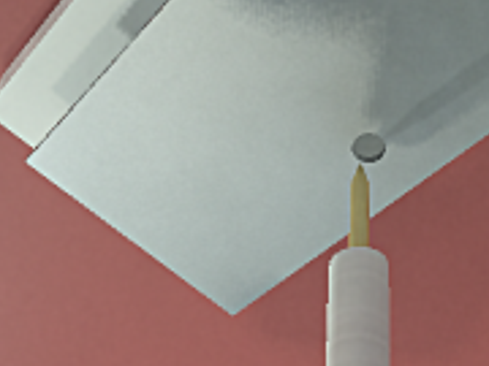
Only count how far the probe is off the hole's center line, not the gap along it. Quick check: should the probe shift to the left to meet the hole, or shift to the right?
It should shift to the right.
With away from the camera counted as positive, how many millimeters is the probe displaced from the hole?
2 mm
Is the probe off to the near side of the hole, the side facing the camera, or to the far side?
far
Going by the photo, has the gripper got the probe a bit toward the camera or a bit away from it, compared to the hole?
A bit away from the camera, 2 mm.
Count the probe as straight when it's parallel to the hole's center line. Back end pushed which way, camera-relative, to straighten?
Toward the camera.
